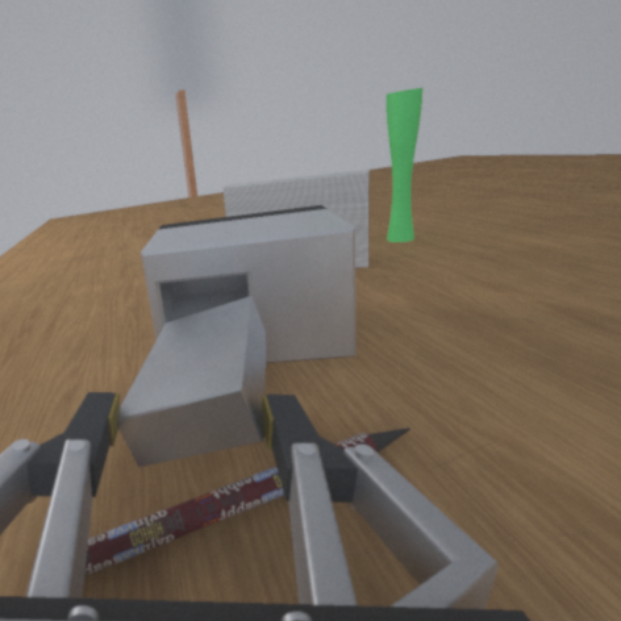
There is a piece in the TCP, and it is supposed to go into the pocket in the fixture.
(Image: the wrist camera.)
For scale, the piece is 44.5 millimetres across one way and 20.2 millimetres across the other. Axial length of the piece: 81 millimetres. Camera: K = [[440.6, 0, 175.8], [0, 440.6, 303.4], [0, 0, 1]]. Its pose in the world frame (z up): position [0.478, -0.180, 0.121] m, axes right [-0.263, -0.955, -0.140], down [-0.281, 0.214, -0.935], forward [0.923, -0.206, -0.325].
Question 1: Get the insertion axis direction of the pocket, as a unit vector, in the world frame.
[0.93, -0.37, 0.00]
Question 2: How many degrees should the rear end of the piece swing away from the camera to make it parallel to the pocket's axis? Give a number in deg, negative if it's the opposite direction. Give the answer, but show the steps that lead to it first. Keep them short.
Tip at (215, 327)
50 mm back along its center line: (200, 380)
If it were straight, that would be at (212, 378)
The difference has a component of 3.2 px away from the camera
At about 2.3 px/mm, that's 3.2 / 2.3 = 1.4 mm
Its rear end leans asin(1.4 / 50) = 2° that way, so its tip points toward the camera
Final answer: -2
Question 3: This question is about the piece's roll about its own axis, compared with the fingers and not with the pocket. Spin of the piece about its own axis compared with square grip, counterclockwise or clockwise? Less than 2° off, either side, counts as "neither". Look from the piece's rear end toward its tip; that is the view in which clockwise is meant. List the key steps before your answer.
Across its tip, its midline runs from (175, 339) to (257, 314)
Square in the fingers, that would run from (171, 324) to (260, 331)
So it's rolled about 22° counterclockwise
Final answer: counterclockwise
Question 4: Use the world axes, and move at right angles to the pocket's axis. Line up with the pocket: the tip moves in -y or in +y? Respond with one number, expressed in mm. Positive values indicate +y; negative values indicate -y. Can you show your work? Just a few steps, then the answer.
Move right ≈ -6.3 mm, along [-0.36, -0.91, -0.20]
Move away from the camera ≈ -3.0 mm, along [0.07, 0.18, -0.98]
y: -6.3 × -0.91 + -3.0 × 0.18 = 5.2 mm
Final answer: 5.2
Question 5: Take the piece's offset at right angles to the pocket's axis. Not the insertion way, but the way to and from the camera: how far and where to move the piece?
3.0 mm closer to the camera
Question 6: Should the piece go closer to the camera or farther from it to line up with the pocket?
Closer
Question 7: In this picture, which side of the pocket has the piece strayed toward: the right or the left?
It has strayed toward the right.
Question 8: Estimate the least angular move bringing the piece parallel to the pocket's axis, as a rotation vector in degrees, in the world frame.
[0, 1, 5]
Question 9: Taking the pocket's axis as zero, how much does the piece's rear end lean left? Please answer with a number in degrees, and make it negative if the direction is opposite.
5
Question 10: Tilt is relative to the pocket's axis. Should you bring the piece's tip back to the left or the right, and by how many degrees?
The left, 5°
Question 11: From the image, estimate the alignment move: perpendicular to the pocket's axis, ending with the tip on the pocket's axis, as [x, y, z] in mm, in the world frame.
[2.1, 5.2, 4.2]
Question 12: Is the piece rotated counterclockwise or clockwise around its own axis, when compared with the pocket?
counterclockwise
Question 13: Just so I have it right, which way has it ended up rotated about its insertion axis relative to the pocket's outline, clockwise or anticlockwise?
Anticlockwise
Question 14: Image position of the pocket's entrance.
(205, 300)
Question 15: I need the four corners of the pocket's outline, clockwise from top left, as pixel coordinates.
(158, 284), (247, 275), (251, 316), (165, 324)
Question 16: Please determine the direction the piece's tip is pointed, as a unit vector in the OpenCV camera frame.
[0.19, -0.36, 0.91]
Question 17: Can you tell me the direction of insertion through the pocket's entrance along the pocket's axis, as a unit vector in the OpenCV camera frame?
[0.10, -0.34, 0.93]
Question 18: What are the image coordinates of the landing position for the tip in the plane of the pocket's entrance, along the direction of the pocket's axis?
(216, 306)
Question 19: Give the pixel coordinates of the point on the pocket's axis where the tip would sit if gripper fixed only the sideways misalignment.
(202, 320)
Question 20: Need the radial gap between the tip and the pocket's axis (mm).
7.0 mm
